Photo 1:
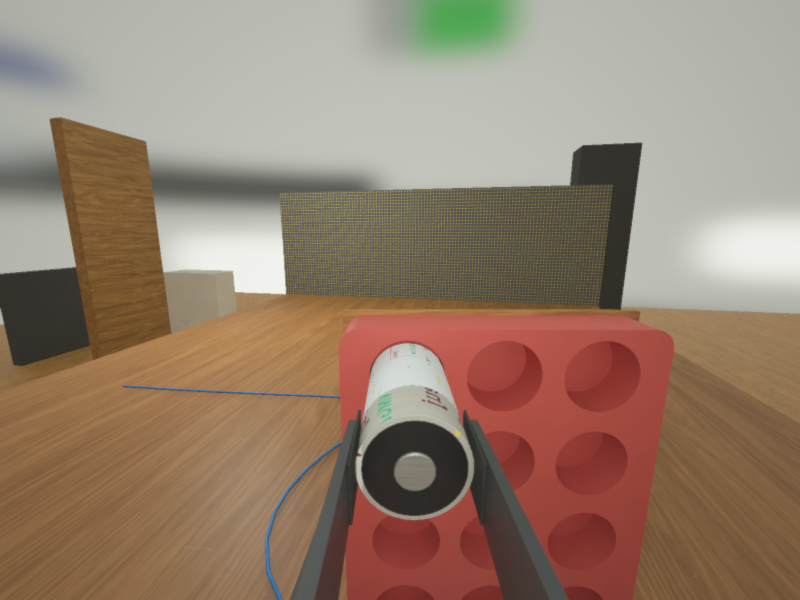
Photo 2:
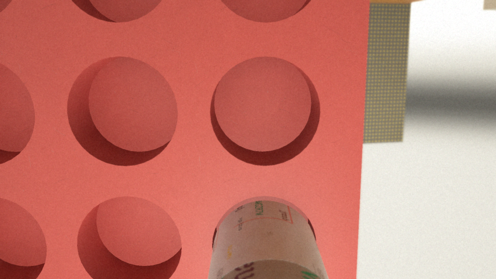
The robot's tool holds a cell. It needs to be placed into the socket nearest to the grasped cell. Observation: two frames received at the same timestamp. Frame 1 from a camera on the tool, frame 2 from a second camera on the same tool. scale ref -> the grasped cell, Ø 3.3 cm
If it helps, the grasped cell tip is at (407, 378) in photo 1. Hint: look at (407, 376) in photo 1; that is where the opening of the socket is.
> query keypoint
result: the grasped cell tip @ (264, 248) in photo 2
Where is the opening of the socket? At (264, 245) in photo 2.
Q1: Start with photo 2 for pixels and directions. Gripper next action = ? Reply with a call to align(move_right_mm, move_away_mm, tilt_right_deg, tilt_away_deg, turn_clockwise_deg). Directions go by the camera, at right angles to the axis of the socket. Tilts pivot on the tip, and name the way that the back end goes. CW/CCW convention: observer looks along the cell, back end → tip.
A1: align(0.0, -0.1, 0, 0, 0)
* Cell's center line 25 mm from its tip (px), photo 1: (409, 405)
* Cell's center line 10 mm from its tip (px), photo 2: (265, 262)
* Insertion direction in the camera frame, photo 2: [-0.01, -0.20, 0.98]
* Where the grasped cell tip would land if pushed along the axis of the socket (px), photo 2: (264, 246)
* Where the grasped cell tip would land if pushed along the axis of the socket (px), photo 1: (407, 376)
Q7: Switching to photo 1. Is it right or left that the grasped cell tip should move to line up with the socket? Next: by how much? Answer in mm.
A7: 0.0 mm
